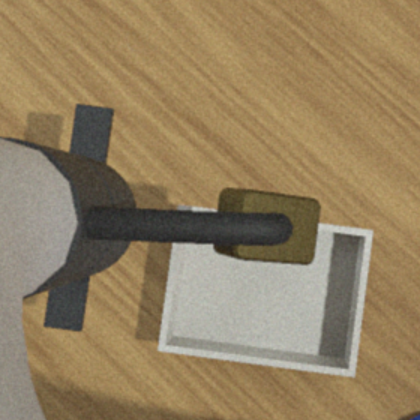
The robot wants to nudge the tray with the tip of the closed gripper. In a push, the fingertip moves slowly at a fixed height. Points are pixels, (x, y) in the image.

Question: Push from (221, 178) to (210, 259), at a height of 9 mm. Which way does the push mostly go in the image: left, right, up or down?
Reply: down

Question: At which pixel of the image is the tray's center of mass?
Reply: (266, 286)

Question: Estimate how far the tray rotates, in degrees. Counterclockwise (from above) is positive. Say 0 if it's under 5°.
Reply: 25
